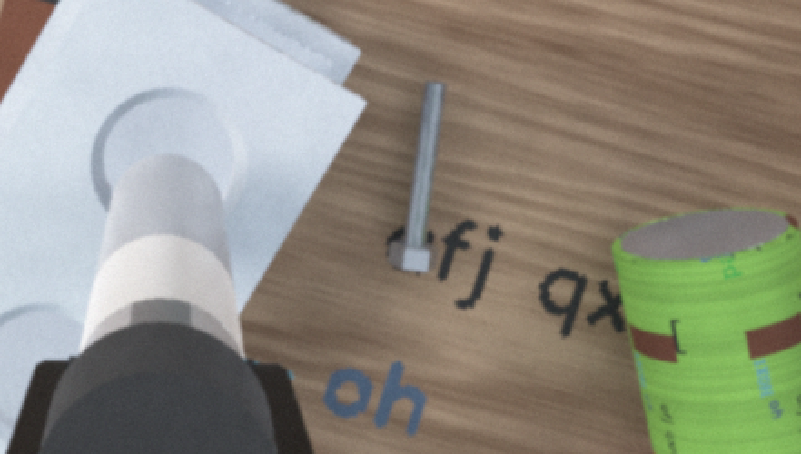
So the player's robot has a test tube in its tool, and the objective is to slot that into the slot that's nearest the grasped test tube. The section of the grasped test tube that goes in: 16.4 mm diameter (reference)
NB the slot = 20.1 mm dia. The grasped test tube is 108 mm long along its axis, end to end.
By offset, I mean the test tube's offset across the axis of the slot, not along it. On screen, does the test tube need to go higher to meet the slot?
Yes

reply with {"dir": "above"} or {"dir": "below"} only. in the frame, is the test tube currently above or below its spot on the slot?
{"dir": "below"}

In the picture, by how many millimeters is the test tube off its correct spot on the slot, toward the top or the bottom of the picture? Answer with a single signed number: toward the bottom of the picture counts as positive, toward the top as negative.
+5 mm
